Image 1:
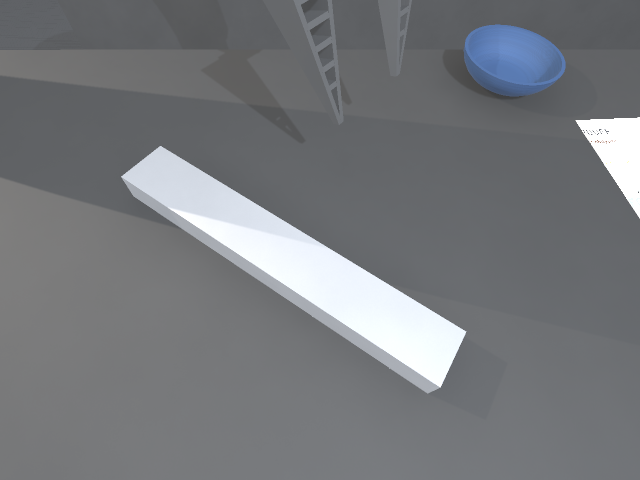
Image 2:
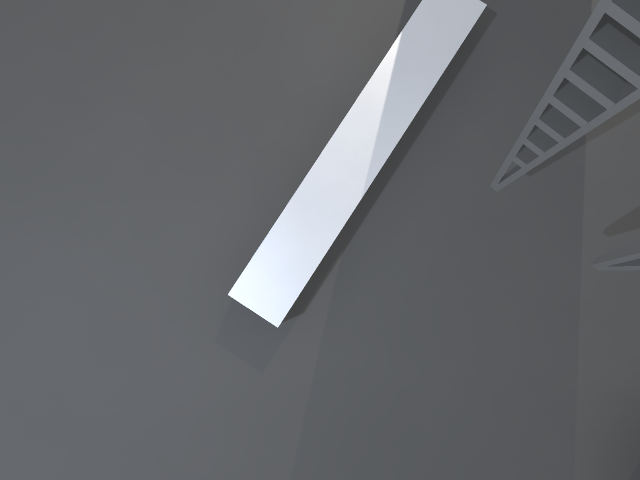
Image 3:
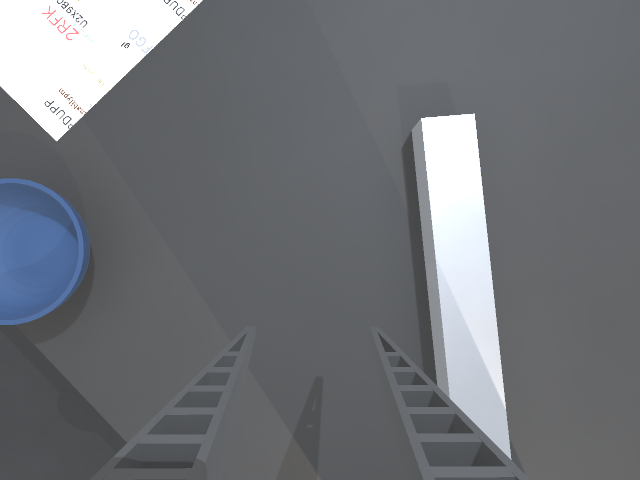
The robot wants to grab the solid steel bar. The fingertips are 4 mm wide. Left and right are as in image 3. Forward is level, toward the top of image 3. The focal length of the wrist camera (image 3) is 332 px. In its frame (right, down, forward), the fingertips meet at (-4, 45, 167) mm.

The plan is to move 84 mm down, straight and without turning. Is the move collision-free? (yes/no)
no

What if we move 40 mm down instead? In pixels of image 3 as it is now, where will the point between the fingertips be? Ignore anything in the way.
(312, 314)

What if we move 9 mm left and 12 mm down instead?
(295, 325)

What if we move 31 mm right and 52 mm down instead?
(360, 311)

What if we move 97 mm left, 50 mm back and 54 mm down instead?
(164, 388)

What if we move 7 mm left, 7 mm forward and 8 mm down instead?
(298, 313)

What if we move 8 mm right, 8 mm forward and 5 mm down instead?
(327, 312)

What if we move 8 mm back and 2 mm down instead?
(312, 346)

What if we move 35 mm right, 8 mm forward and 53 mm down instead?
(365, 299)
